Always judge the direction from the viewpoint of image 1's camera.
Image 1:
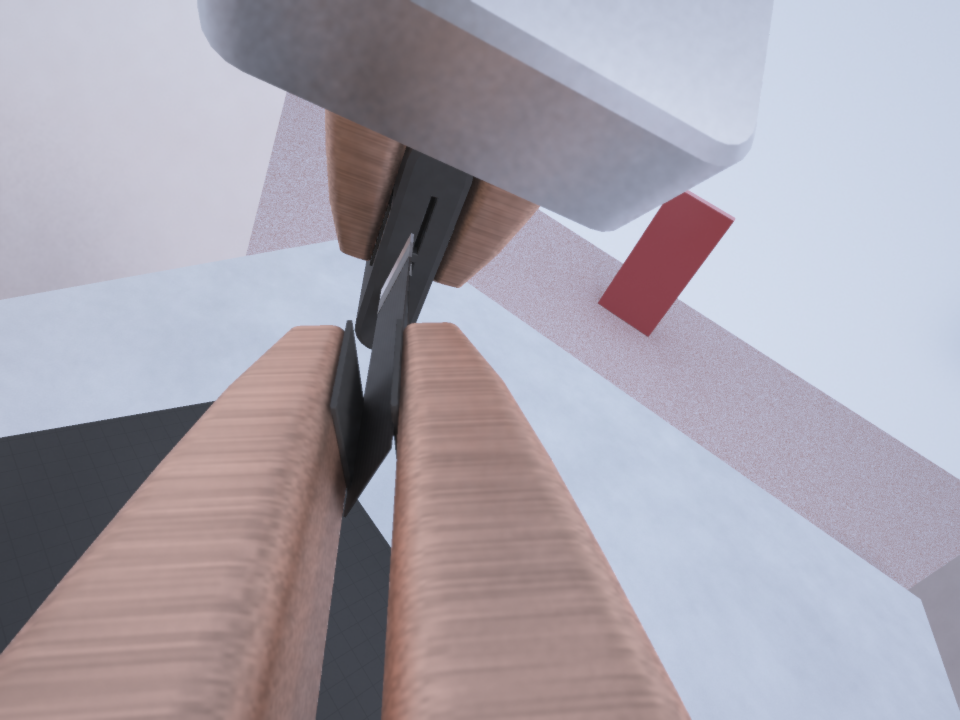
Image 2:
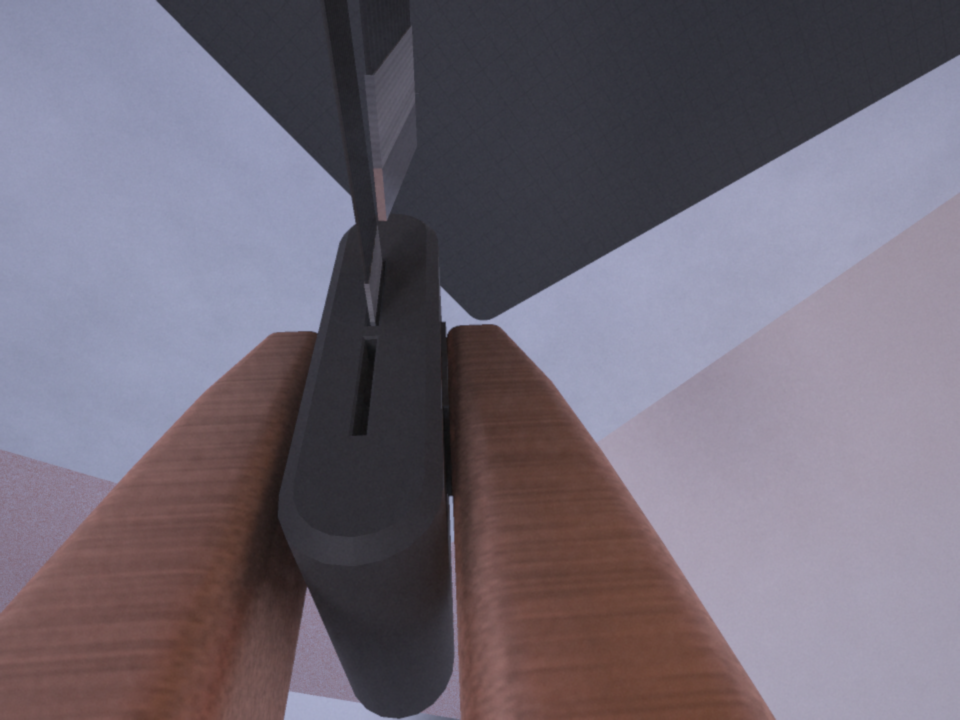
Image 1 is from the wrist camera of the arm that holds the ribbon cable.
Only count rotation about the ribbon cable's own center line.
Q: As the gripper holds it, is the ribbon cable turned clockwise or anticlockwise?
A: Clockwise
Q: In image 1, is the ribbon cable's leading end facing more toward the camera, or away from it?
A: Away
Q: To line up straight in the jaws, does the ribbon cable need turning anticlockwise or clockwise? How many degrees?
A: Anticlockwise, 28.4°
